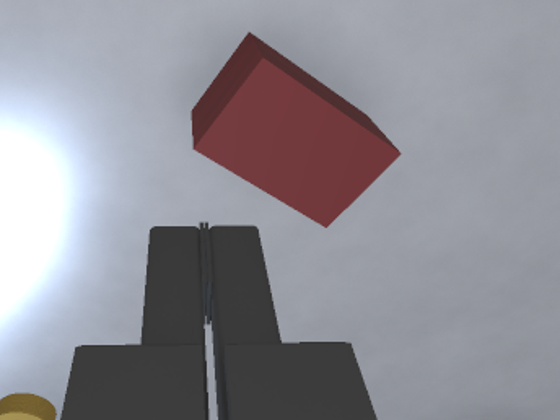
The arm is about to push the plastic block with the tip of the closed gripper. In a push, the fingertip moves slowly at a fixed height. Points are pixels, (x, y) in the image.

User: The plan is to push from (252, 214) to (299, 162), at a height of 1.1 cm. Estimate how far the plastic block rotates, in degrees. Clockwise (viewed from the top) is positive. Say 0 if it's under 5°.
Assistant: -25
